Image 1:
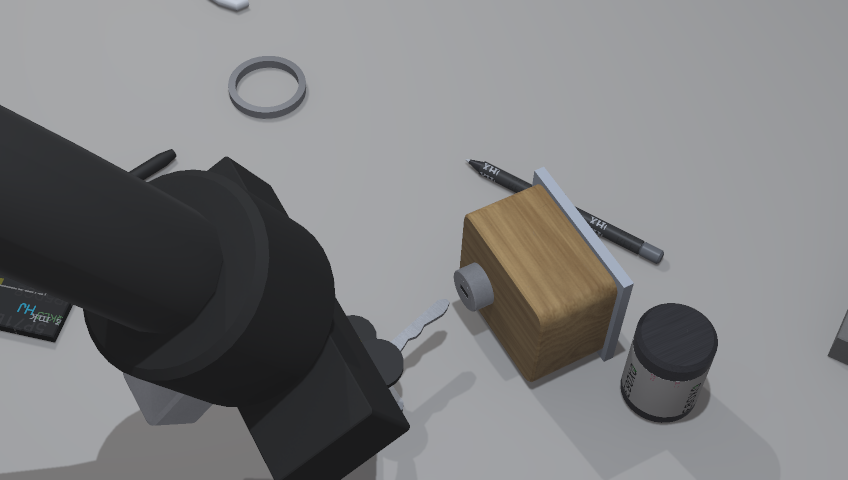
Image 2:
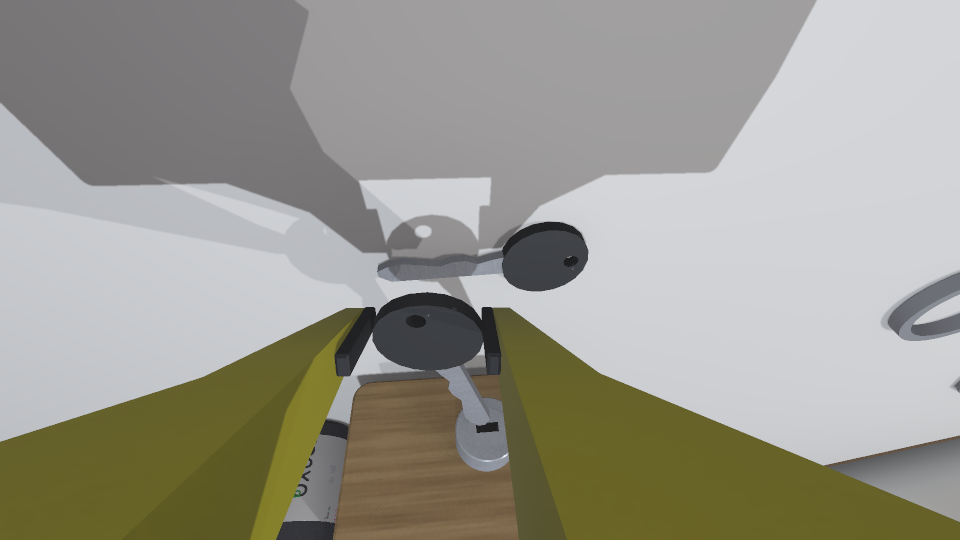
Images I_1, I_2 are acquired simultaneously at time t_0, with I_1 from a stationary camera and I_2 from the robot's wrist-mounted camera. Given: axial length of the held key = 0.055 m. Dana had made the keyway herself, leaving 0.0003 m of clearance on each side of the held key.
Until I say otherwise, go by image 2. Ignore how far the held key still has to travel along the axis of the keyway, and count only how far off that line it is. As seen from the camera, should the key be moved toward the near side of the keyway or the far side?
far
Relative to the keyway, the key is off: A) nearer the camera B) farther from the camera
A
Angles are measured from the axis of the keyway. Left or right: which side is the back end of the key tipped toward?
Left
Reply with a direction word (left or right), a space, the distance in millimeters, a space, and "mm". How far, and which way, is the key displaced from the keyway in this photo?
left 1.9 mm
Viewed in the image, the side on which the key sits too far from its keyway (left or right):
Left
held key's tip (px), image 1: (447, 301)
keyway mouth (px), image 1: (464, 291)
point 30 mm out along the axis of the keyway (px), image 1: (404, 317)
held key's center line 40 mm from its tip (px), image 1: (382, 359)
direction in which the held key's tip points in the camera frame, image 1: [0.70, -0.60, 0.39]
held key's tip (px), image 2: (481, 421)
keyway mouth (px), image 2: (487, 427)
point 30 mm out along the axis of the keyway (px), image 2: (493, 381)
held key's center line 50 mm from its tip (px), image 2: (417, 316)
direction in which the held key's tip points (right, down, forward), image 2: [0.26, 0.69, 0.68]
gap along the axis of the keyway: 9.7 mm
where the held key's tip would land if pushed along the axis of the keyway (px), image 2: (480, 433)
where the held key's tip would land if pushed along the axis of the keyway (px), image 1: (467, 292)
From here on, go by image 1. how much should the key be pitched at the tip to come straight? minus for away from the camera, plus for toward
+5°
